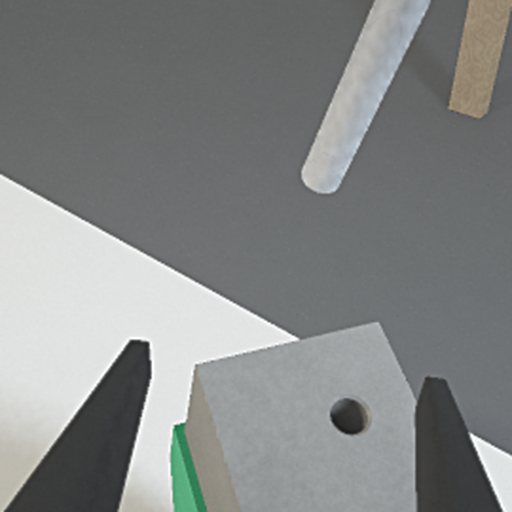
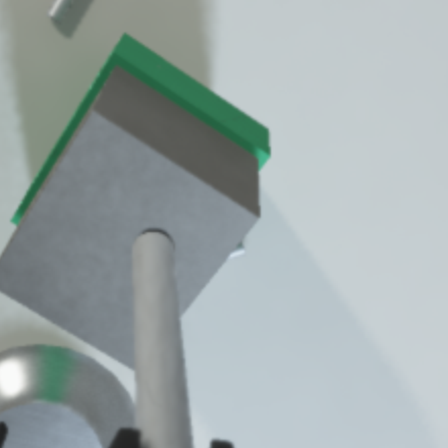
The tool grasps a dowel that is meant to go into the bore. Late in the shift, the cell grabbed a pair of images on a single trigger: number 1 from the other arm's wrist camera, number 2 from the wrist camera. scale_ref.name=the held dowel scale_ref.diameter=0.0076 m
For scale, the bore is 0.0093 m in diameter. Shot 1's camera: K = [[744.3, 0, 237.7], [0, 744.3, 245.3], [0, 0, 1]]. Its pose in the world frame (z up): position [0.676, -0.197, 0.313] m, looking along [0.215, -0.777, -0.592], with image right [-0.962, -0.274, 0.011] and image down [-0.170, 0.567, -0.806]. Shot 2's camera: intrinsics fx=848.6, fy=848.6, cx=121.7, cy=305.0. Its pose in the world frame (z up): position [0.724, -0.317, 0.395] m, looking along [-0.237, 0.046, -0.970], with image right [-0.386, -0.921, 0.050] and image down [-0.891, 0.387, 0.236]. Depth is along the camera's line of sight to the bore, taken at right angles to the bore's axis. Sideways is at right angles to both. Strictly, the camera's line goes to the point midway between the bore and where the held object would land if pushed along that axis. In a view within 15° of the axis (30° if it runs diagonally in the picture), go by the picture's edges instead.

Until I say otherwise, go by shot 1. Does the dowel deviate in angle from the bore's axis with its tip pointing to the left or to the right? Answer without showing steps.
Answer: left
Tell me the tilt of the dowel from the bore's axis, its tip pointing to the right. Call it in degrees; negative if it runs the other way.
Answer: -5
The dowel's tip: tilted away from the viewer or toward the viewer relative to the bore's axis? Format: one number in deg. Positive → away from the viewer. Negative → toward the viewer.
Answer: -6
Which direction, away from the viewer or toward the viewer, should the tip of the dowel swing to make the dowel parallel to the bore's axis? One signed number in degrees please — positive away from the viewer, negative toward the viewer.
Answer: 6
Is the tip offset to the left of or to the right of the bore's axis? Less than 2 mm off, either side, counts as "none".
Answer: left
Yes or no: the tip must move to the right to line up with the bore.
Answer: yes
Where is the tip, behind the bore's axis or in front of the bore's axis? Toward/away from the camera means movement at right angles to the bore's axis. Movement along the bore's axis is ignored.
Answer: behind
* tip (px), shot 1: (318, 181)
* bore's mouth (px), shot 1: (349, 414)
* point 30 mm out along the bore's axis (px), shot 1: (384, 358)
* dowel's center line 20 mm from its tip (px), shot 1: (355, 101)
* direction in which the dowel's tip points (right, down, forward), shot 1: [-0.23, 0.62, 0.75]
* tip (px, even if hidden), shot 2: (152, 247)
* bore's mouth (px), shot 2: (154, 246)
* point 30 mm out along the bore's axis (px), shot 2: (142, 301)
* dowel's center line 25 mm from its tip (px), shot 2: (157, 322)
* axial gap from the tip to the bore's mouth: 59 mm
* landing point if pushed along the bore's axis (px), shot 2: (175, 143)
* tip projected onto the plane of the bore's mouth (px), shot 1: (271, 330)
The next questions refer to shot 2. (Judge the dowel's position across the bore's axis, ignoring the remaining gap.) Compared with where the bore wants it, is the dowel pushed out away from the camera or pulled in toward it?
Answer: Pulled in
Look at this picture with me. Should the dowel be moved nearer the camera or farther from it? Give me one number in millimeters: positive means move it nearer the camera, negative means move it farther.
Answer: -29 mm
